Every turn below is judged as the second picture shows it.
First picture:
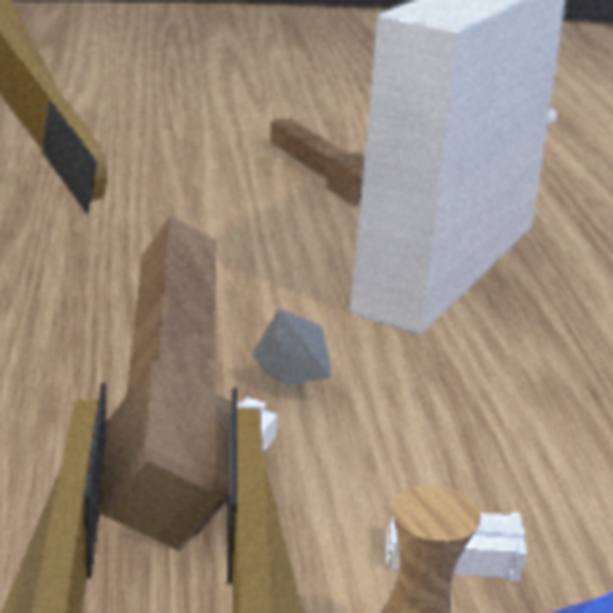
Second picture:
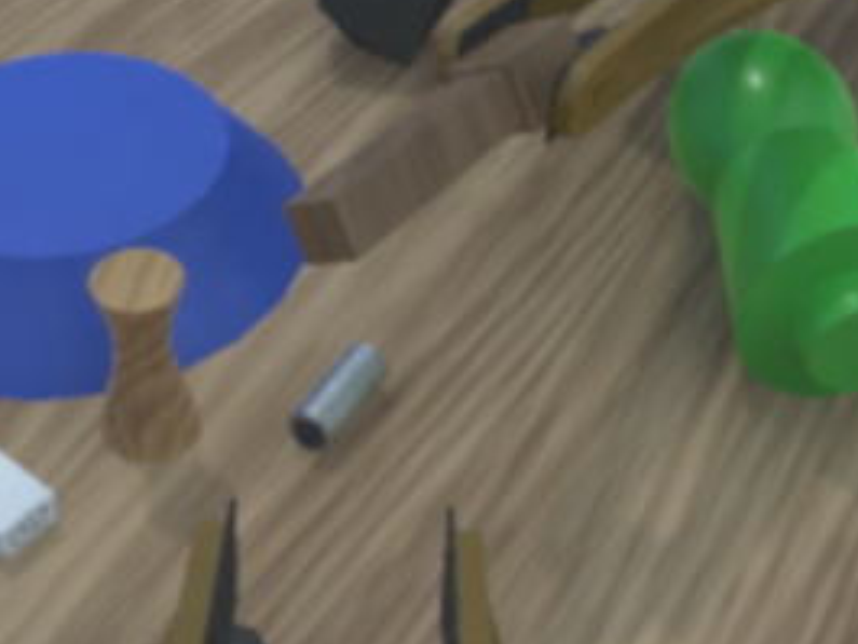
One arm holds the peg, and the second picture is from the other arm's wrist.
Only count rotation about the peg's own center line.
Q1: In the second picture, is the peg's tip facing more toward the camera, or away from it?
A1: toward
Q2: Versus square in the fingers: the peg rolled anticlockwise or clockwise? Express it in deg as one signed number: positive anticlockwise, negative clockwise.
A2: +31
